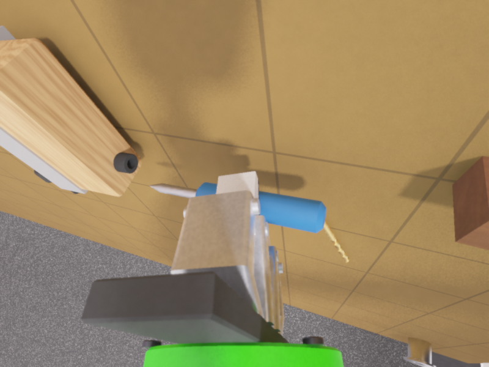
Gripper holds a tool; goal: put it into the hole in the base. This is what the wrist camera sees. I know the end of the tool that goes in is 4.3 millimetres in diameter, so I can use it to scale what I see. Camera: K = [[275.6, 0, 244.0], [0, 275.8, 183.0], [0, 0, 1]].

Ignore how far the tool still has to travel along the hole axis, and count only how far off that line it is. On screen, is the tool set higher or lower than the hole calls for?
lower

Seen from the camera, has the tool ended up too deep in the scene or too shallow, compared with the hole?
Too deep

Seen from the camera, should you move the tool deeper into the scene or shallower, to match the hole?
Shallower

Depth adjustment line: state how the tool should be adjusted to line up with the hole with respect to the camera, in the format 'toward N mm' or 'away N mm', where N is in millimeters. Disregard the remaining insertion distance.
toward 6.1 mm
